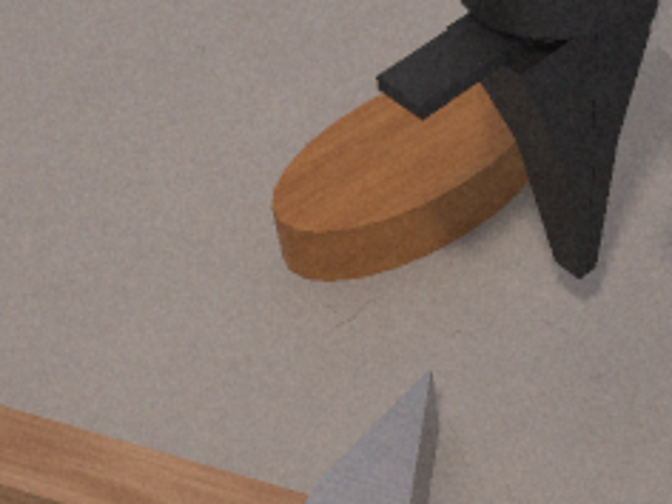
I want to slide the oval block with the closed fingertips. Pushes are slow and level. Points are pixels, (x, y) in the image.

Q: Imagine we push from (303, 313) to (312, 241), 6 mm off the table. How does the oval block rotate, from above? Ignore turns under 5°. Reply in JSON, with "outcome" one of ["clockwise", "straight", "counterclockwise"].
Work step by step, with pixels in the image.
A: In the image, it goes mostly up.
The center of mass is at (414, 168). Projected to the push's height, it's at (416, 181).
The push's line passes left of the center of mass.
Pushing up, left of the center of mass, turns it clockwise.
Answer: {"outcome": "clockwise"}
